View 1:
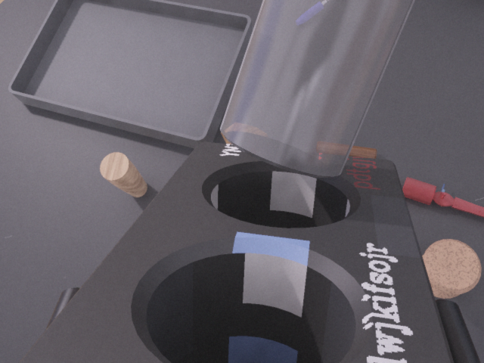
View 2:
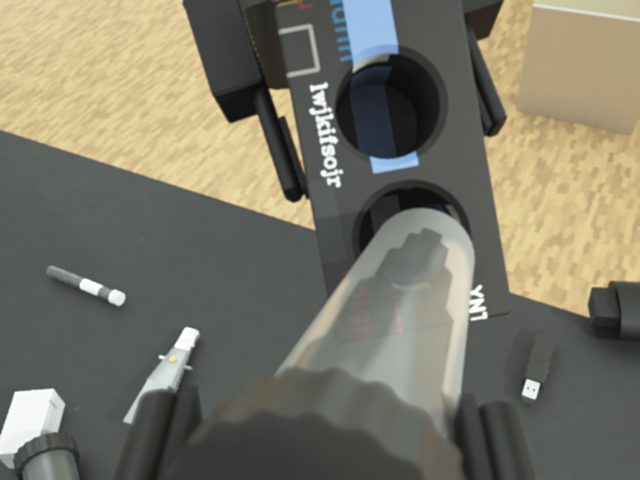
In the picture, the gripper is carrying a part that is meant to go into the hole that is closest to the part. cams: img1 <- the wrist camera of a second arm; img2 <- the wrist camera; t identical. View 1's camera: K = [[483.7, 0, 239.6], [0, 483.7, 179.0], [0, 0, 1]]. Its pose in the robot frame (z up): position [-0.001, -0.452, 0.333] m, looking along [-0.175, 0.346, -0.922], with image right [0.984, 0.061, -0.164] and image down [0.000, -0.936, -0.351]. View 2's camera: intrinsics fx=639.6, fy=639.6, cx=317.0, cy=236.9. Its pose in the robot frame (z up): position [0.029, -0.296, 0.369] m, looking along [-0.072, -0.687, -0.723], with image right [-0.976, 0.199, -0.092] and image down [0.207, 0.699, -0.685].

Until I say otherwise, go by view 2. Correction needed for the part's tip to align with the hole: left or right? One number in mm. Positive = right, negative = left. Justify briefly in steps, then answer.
Tip at [422, 257], hole at [411, 239]
Gap along the axis ≈ 6.6 mm
Pushed straight in, it lands at [419, 255]
Its miss has a component of 7.6 px right
Scale that way ≈ 3.48 px/mm
Offset = 7.6 / 3.48 = 2.2 mm
Answer: -2.2
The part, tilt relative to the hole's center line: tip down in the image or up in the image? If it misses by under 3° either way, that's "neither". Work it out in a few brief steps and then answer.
Tip at [422, 257]
50 mm back along its center line: [396, 324]
If it were straight, that would be at [456, 280]
The difference has a component of 46.2 px down in the image
At about 4.88 px/mm, that's 46.2 / 4.88 = 9.5 mm
Its back end leans asin(9.5 / 50) = 11° that way, so its tip points up in the image
Answer: Up
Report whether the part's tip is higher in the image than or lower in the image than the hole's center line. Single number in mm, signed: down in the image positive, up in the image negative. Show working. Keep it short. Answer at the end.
Tip at [422, 257], hole at [411, 239]
Gap along the axis ≈ 6.6 mm
Pushed straight in, it lands at [419, 255]
Its miss has a component of 16.2 px down in the image
Scale that way ≈ 3.45 px/mm
Offset = 16.2 / 3.45 = 4.7 mm
Answer: 4.7
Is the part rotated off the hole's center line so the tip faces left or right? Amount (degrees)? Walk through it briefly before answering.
Tip at [422, 257]
50 mm back along its center line: [396, 324]
If it were straight, that would be at [456, 280]
The difference has a component of 58.3 px left
At about 4.94 px/mm, that's 58.3 / 4.94 = 11.8 mm
Its back end leans asin(11.8 / 50) = 14° that way, so its tip points right
Answer: Right, 14°
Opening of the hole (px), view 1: [280, 189]
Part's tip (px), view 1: [279, 152]
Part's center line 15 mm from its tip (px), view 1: [303, 88]
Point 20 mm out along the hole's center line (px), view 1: [287, 99]
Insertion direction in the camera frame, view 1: [-0.04, 0.92, 0.40]
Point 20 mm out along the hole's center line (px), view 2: [421, 243]
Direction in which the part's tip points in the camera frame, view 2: [0.26, -0.25, 0.93]
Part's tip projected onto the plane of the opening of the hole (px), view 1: [277, 180]
